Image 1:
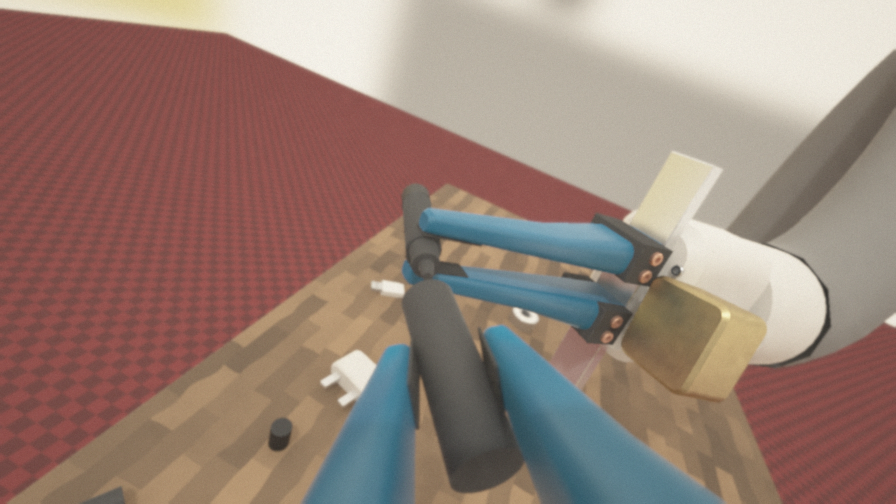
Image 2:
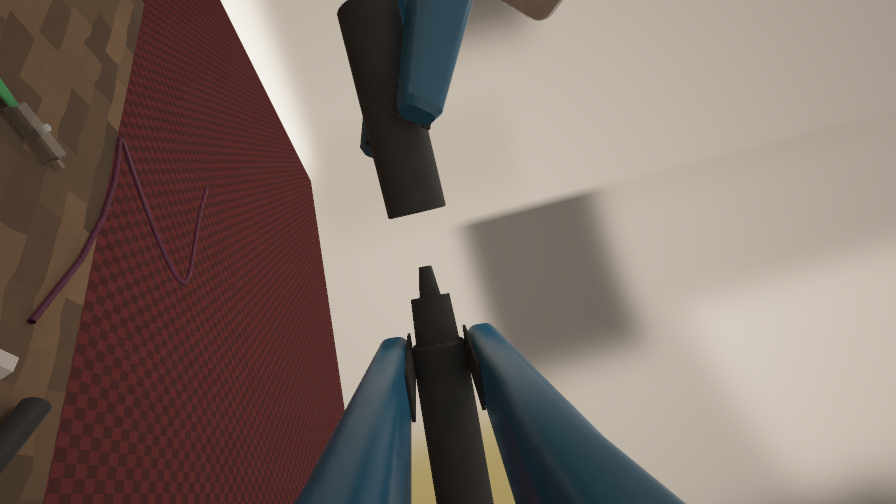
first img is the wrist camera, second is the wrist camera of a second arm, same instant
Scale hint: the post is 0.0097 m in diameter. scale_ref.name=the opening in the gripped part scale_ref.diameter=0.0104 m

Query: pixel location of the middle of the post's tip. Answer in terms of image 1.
(427, 277)
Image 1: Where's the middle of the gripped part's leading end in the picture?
(427, 299)
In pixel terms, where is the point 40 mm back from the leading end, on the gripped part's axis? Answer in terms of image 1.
(477, 442)
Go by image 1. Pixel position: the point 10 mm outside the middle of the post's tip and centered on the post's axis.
(430, 296)
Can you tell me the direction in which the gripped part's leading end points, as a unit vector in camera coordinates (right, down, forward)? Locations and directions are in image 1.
[-0.27, -0.55, 0.79]
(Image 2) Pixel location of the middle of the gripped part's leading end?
(417, 212)
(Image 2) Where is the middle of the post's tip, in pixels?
(425, 266)
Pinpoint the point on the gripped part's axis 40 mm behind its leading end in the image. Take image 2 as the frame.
(374, 36)
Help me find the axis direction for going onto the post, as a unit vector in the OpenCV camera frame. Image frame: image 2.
[0.17, 0.98, -0.09]
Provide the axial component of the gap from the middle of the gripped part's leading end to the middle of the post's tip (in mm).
13 mm
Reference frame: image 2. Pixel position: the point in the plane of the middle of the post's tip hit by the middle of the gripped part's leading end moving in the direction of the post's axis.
(426, 266)
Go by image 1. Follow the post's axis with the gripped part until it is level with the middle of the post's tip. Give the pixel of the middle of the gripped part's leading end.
(423, 275)
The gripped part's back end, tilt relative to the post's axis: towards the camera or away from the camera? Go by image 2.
towards
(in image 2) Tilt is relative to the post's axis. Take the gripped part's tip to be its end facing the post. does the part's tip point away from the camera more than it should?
yes
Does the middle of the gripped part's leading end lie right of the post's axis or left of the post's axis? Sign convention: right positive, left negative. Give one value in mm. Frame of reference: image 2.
0
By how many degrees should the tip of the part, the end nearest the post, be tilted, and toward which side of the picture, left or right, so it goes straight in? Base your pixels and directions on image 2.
4° to the left
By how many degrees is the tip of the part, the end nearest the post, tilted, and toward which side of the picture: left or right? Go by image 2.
4° to the right
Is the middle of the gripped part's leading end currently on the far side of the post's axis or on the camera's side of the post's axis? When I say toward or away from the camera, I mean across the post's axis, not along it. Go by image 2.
far side
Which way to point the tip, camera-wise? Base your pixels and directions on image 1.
Away from the camera.
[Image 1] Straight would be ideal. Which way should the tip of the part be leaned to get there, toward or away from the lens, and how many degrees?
Away from the lens, 9°
